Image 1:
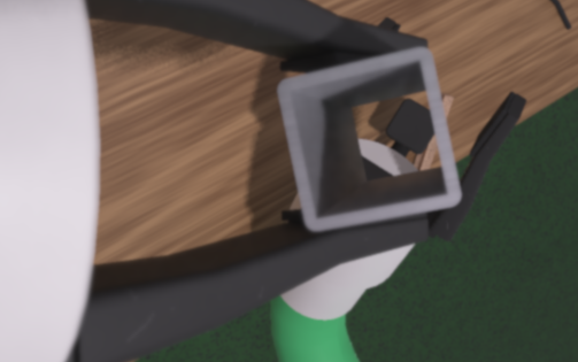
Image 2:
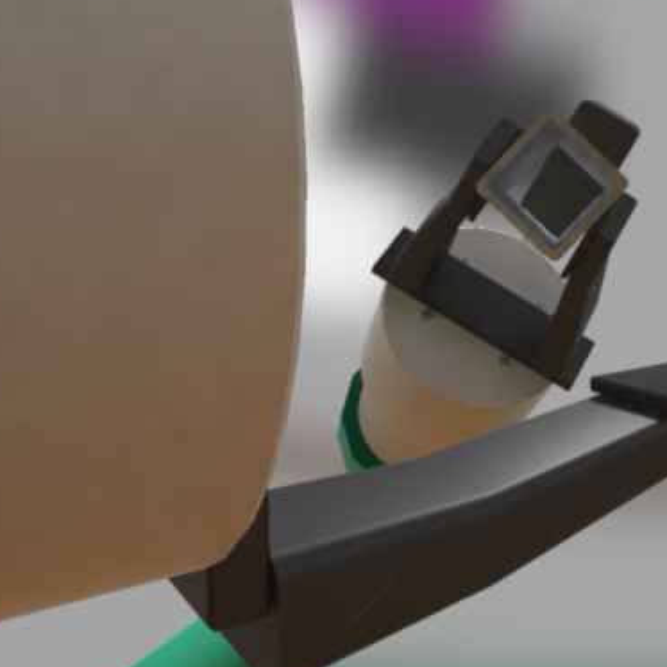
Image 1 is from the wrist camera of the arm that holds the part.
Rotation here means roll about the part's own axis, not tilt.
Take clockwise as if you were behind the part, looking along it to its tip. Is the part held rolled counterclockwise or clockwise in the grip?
counterclockwise
